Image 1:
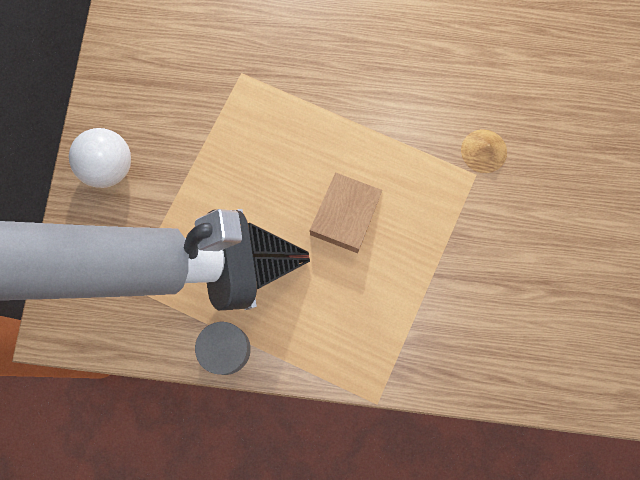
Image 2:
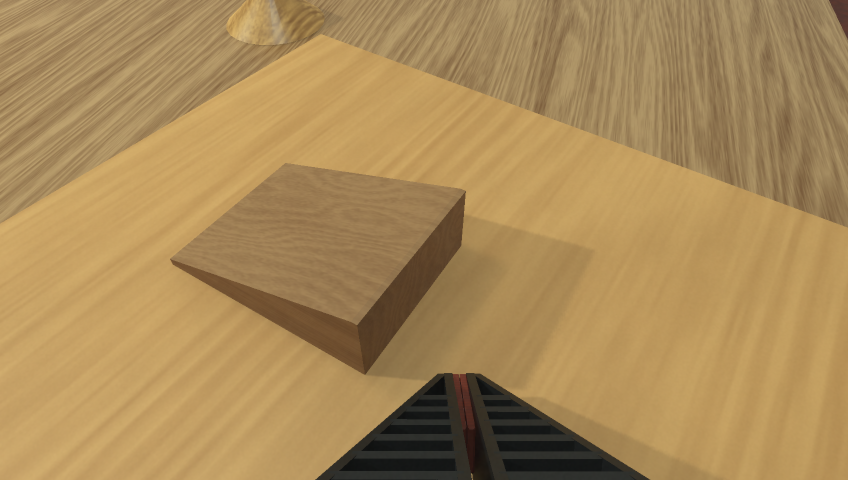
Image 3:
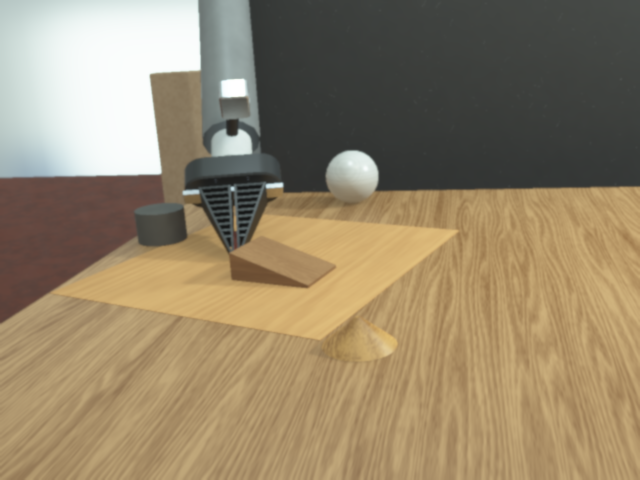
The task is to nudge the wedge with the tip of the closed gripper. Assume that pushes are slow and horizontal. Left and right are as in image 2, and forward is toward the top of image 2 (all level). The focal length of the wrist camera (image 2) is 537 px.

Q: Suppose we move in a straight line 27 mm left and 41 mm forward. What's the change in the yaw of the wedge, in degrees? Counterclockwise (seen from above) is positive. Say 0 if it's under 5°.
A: 0
